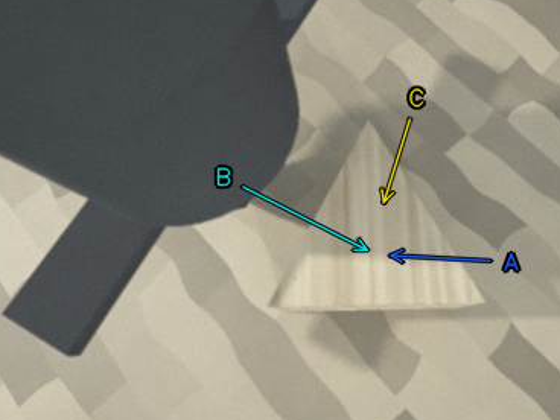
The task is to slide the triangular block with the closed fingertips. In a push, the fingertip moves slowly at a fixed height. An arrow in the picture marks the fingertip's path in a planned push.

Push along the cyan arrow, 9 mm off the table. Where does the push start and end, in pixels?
From [242, 186] to [367, 250]

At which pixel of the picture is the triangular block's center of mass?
[370, 246]

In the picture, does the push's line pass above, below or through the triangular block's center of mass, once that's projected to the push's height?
Through it

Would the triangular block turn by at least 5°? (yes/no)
no
